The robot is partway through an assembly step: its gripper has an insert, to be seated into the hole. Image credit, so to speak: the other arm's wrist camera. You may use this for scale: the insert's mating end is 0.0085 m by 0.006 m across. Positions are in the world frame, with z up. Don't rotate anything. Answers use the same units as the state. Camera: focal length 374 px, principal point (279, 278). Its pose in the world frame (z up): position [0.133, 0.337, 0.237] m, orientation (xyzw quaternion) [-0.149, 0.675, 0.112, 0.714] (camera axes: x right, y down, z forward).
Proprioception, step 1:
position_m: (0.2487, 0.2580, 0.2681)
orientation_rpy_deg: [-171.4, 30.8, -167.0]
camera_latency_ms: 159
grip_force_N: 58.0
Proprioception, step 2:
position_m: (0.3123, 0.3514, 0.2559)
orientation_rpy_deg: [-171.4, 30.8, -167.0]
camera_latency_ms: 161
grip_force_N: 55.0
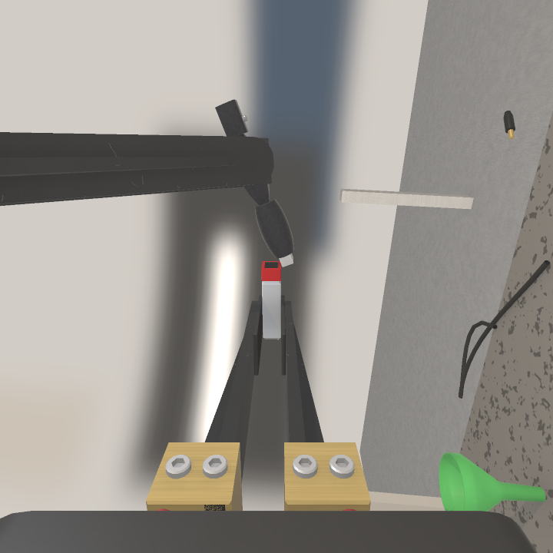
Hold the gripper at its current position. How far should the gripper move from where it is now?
(0.0000, 0.0000, 0.0000)
